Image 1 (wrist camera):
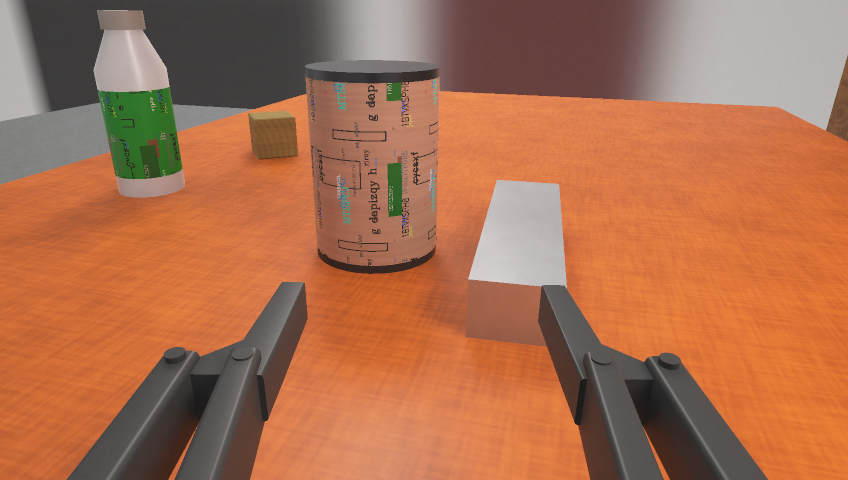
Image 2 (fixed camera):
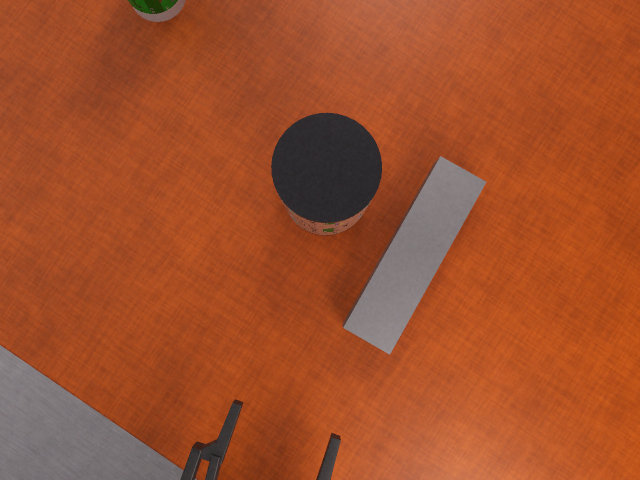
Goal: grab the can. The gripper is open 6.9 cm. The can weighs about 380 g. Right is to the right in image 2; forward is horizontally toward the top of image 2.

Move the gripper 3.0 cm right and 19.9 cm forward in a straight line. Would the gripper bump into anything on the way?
Yes.
